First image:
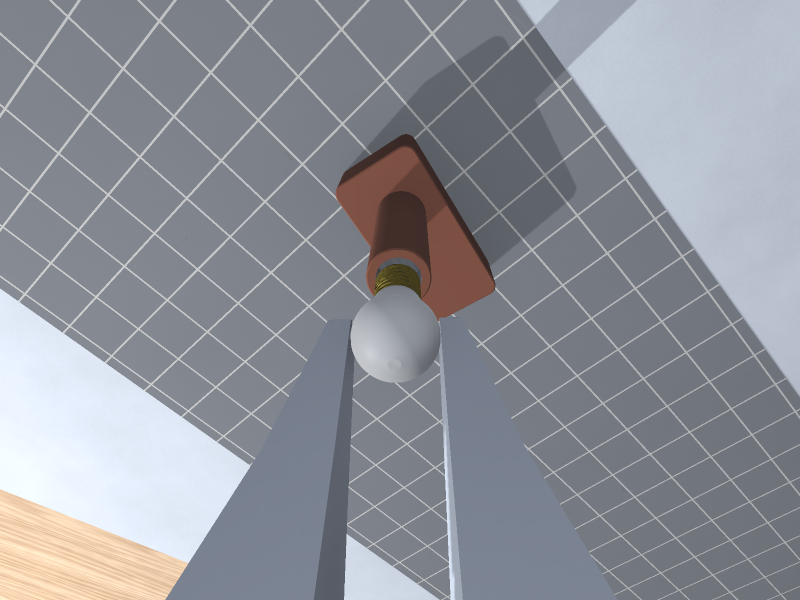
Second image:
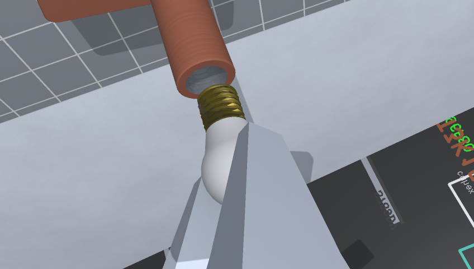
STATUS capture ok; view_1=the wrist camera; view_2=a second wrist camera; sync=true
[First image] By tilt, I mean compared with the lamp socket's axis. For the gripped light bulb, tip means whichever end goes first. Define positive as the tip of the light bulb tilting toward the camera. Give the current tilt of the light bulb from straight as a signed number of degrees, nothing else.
3
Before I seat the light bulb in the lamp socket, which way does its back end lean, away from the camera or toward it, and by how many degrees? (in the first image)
Away from the camera, by 3 degrees.
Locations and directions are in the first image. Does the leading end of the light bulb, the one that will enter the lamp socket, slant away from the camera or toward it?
toward
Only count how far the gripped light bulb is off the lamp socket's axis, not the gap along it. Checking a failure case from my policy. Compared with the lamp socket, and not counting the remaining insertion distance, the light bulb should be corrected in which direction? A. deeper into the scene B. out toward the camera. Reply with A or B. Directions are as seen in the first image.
A
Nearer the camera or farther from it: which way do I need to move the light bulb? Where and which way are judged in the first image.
Farther from it.
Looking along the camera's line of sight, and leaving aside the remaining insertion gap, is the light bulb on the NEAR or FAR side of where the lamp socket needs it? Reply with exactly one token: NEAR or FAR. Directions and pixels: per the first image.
NEAR
